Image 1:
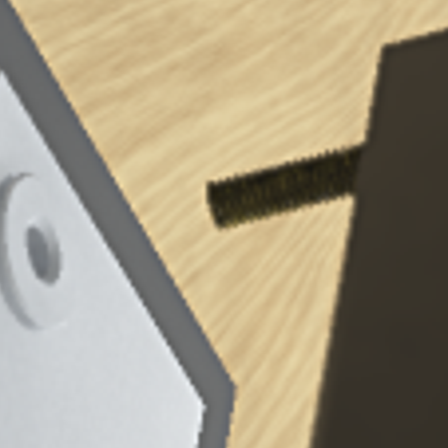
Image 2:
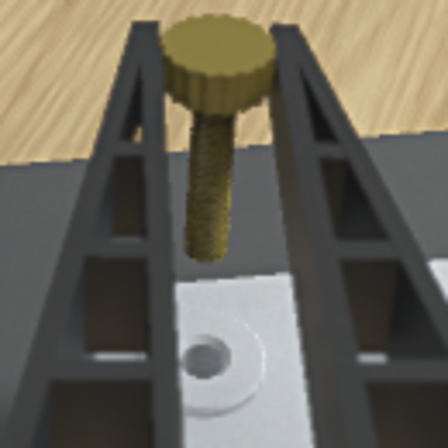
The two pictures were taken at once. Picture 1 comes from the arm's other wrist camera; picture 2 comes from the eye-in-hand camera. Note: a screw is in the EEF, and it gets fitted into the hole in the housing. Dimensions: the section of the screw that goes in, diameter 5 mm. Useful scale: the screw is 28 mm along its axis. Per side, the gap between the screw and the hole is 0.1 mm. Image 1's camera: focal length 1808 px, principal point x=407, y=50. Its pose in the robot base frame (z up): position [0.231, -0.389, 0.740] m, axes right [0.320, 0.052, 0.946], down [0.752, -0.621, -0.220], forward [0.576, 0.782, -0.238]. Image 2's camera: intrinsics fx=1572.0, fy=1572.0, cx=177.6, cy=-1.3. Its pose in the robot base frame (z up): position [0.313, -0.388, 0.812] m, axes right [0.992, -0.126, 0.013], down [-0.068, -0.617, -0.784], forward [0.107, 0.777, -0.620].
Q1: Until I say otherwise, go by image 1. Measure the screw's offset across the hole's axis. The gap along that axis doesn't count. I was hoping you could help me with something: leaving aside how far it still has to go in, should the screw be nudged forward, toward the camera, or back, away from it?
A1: forward
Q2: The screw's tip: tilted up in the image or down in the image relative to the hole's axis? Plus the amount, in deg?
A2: 3 degrees down
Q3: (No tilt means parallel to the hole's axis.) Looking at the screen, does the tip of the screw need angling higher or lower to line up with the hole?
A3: Higher
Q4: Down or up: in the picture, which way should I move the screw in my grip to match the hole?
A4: down
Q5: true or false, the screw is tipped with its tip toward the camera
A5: true
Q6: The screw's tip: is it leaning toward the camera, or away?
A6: toward
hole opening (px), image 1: x=44, y=250
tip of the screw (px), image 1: x=213, y=206
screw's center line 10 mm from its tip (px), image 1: x=316, y=179
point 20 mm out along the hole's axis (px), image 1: x=238, y=208
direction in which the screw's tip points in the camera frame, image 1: [-0.96, 0.26, 0.12]
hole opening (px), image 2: x=202, y=356
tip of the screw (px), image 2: x=205, y=250
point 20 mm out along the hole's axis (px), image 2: x=206, y=241
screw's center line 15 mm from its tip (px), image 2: x=212, y=143
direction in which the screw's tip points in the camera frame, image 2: [-0.04, 0.86, 0.52]
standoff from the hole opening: 17 mm
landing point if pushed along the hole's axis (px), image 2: x=201, y=349
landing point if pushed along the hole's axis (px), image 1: x=46, y=242
